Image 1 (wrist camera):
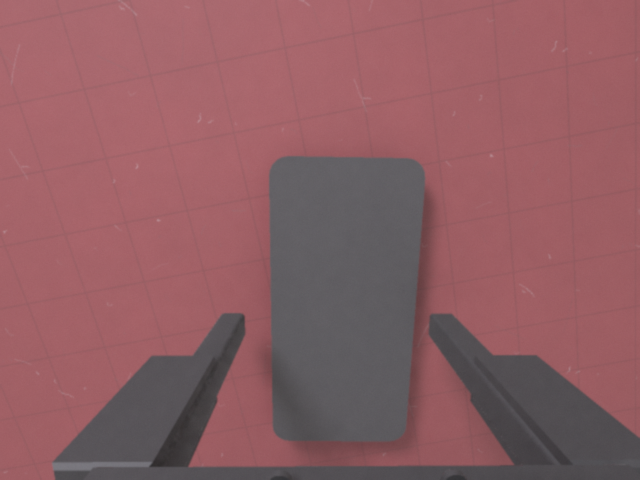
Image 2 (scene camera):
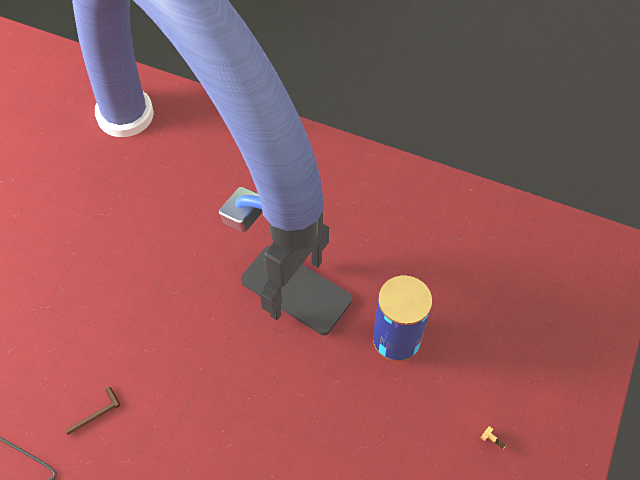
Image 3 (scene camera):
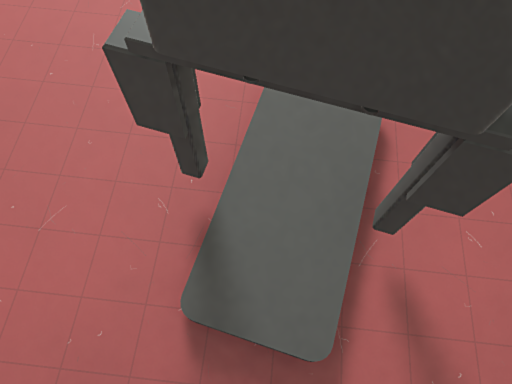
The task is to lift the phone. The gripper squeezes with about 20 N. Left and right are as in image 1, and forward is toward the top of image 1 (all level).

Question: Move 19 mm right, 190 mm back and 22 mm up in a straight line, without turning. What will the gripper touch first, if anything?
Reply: The can
